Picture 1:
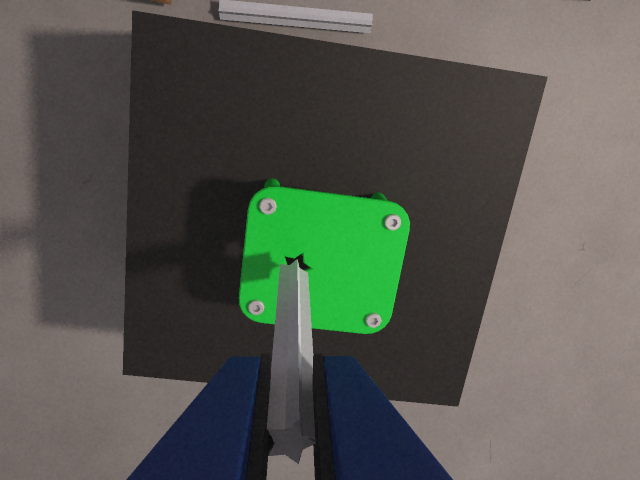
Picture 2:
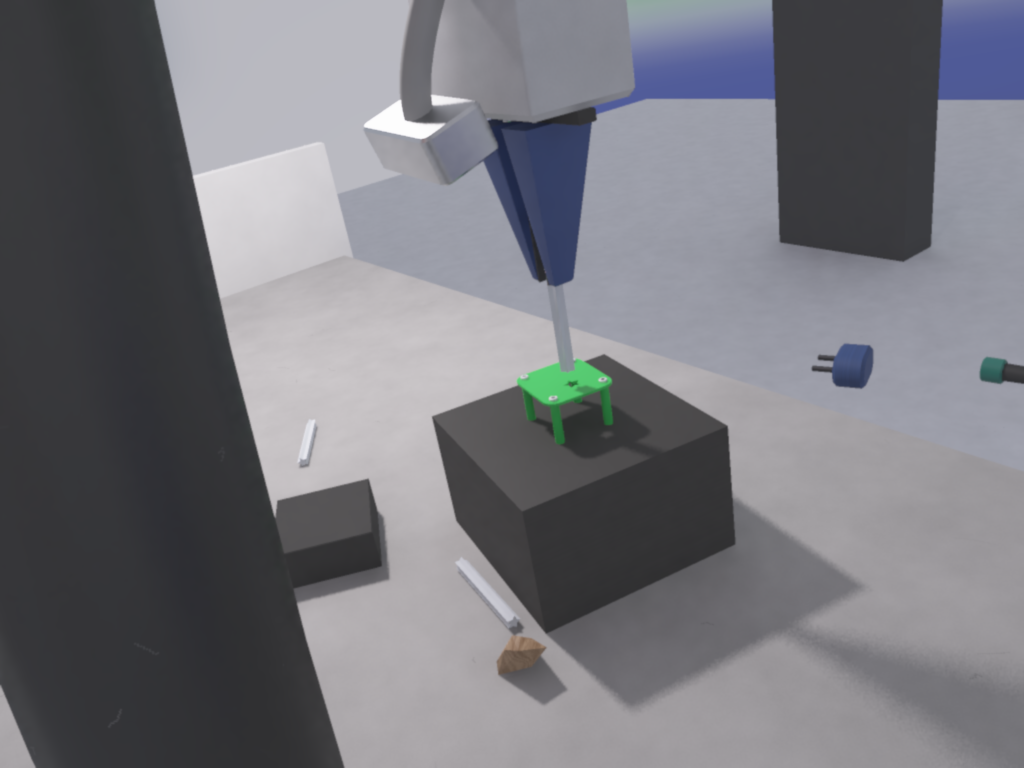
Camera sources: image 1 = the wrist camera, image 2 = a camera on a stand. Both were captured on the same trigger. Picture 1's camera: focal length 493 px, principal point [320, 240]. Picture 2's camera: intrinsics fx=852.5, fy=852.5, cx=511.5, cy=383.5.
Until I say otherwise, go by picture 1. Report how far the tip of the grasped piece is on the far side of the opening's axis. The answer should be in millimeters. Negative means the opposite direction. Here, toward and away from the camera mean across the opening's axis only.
-2.0
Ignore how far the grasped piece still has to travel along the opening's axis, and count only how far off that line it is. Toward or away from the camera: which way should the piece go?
Away from the camera
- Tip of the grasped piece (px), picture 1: [292, 272]
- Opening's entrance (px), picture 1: [295, 266]
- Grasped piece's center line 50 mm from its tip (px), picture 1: [290, 378]
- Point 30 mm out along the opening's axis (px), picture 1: [295, 313]
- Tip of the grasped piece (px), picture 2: [568, 370]
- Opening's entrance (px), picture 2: [572, 383]
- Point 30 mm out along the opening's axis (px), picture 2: [564, 333]
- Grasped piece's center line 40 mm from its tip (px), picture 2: [557, 302]
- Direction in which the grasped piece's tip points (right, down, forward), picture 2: [0.16, 0.89, 0.43]
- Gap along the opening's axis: 9.2 mm
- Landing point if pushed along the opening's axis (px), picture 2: [570, 385]
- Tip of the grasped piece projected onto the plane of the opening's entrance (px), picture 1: [292, 260]
